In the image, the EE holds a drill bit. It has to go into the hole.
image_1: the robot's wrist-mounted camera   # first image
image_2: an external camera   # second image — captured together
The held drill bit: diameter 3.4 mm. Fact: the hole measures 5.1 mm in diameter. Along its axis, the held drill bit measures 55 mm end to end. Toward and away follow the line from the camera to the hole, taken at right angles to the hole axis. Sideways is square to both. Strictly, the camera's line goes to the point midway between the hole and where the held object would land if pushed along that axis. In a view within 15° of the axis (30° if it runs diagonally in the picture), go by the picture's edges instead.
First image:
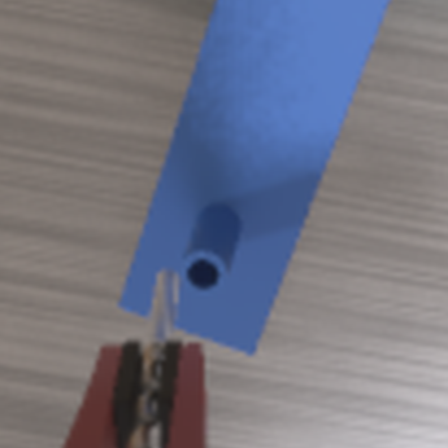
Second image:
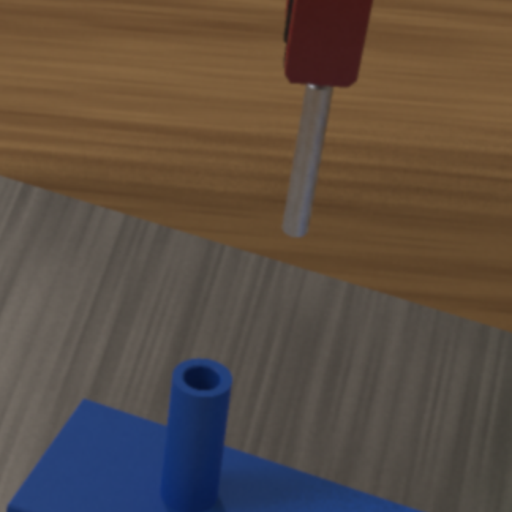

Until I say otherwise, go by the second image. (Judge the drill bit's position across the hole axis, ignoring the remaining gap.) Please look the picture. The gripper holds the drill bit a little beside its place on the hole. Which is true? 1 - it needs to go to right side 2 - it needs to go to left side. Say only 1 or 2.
2
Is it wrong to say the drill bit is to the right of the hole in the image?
No
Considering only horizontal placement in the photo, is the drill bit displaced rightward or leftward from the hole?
It's displaced rightward.
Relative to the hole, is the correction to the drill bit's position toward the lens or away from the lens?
Toward the lens
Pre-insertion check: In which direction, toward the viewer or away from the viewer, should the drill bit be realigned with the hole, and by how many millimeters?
Toward the viewer, 2 mm
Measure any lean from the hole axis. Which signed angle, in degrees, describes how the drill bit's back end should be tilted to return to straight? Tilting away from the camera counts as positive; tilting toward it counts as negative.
+5°
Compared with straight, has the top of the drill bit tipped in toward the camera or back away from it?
It has tipped 5 degrees in toward the camera.
